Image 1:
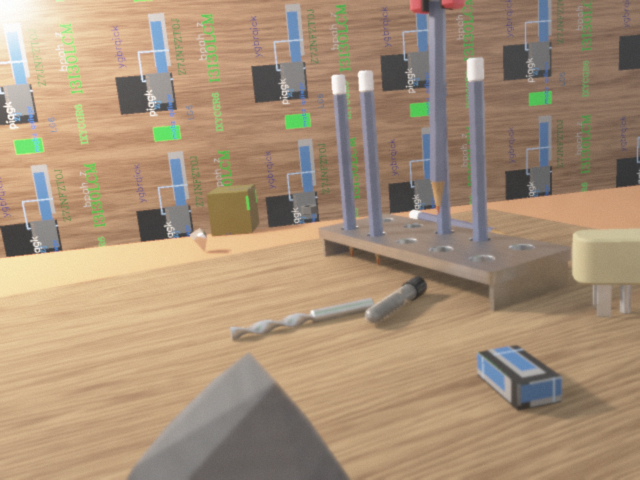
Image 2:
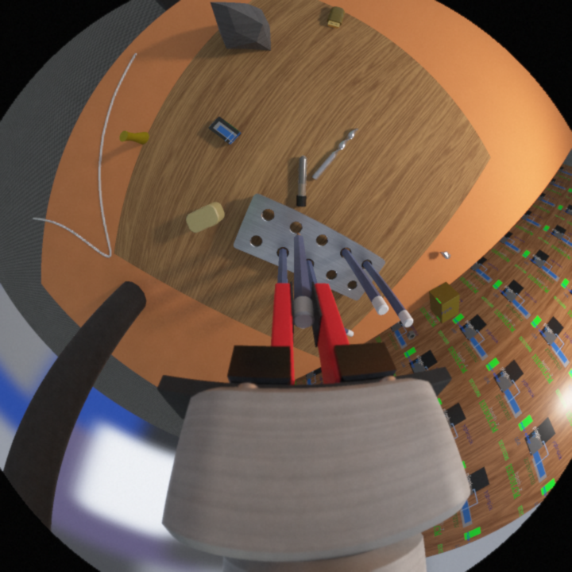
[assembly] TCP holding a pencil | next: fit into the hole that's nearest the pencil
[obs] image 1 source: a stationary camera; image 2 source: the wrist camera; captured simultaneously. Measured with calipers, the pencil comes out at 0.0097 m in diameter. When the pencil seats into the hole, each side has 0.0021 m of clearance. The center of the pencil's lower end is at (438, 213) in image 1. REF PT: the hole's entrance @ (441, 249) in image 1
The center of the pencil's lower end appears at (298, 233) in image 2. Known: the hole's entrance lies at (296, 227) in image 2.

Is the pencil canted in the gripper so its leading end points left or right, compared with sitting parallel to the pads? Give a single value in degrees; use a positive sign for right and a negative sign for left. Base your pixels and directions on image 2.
3

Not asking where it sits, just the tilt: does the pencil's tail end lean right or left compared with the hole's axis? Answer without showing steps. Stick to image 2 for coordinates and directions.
Left
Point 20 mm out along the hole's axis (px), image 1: (440, 217)
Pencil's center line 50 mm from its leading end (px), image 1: (437, 132)
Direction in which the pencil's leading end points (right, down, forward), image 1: [0.05, 0.97, 0.25]
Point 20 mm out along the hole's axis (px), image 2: (297, 232)
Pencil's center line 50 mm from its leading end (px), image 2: (299, 250)
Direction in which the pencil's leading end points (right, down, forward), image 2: [0.05, -0.54, 0.84]
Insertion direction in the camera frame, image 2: [0.00, -0.55, 0.84]
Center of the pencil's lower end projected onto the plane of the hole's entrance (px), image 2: (296, 227)
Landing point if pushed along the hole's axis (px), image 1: (439, 249)
